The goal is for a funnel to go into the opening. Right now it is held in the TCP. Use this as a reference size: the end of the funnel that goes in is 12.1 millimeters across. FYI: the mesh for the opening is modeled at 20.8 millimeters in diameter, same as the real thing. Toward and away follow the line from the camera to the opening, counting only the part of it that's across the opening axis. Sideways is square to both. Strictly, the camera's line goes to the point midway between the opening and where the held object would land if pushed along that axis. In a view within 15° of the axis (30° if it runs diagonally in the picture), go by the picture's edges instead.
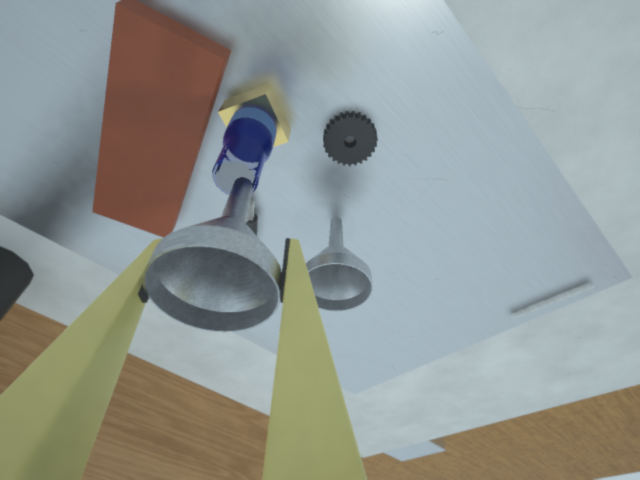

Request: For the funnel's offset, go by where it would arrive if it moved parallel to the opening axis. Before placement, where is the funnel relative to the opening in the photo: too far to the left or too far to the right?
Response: It's too far to the right.

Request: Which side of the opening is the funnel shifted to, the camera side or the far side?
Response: The far side, 1.1 mm.

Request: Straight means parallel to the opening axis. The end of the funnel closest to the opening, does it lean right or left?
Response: It leans left.
